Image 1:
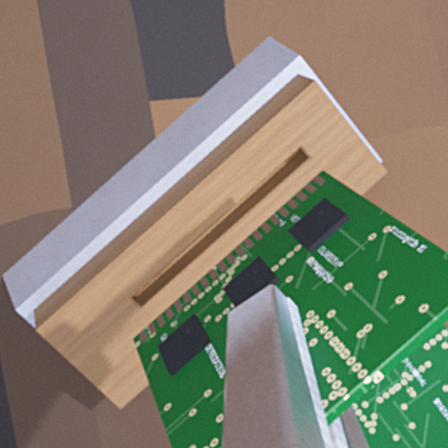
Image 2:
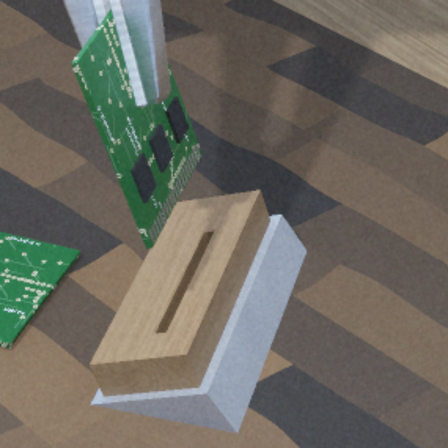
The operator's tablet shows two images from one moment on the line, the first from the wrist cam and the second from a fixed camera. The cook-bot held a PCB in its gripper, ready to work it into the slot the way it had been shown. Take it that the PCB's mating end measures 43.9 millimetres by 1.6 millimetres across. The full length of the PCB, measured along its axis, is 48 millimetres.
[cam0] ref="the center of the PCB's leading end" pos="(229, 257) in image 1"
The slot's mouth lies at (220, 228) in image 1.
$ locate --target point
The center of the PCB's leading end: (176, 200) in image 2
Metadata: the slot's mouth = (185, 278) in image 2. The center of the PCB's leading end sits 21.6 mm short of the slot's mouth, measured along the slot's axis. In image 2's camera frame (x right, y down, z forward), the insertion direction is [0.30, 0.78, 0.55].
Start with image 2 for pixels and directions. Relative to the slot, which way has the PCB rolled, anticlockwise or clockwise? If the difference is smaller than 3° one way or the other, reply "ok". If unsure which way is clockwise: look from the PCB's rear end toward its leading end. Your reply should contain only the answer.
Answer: ok

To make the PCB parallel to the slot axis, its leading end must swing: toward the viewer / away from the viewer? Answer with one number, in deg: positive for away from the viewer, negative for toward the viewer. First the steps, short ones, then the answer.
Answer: Leading end at (176, 200)
30 mm back along its center line: (133, 90)
If it were straight, that would be at (134, 90)
The difference has a component of 0.4 px away from the viewer
At about 1.59 px/mm, that's 0.4 / 1.59 = 0.3 mm
Its rear end leans asin(0.3 / 30) = 1° that way, so its leading end points toward the viewer
Answer: 1

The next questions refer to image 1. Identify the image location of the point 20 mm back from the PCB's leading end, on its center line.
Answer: (267, 305)

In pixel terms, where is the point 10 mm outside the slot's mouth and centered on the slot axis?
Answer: (234, 245)

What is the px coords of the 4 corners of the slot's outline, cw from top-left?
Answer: (131, 298), (301, 147), (309, 158), (141, 308)

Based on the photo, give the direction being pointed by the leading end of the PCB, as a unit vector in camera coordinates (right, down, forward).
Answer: [-0.20, -0.26, 0.94]

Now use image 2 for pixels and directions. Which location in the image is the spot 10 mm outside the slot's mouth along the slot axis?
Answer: (172, 245)

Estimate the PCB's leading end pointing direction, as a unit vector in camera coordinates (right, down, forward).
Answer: [0.31, 0.78, 0.54]

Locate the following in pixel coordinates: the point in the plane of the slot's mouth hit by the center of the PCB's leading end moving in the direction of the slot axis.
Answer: (203, 272)

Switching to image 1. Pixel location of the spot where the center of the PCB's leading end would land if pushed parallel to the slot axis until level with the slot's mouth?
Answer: (200, 219)
